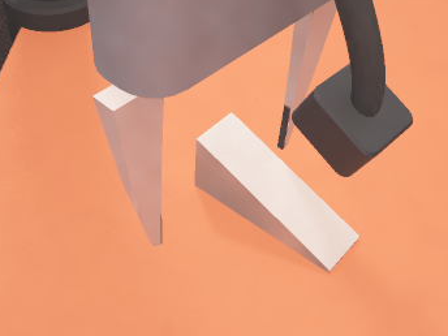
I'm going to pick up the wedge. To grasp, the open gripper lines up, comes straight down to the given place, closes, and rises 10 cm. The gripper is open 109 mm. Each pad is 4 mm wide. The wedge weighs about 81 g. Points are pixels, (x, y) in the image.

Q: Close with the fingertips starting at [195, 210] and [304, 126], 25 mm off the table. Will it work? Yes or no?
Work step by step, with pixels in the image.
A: Way in: clear.
The fingers overlap it by 8 mm from their tips.
Width at the pads: 35 mm
Once gripped, the pads press on it head-on.
Weight: about 81 g
Center of mass: [257, 184], 7 mm horizontally from the middle of where it's gripped
The pads can hold that.
Answer: Yes
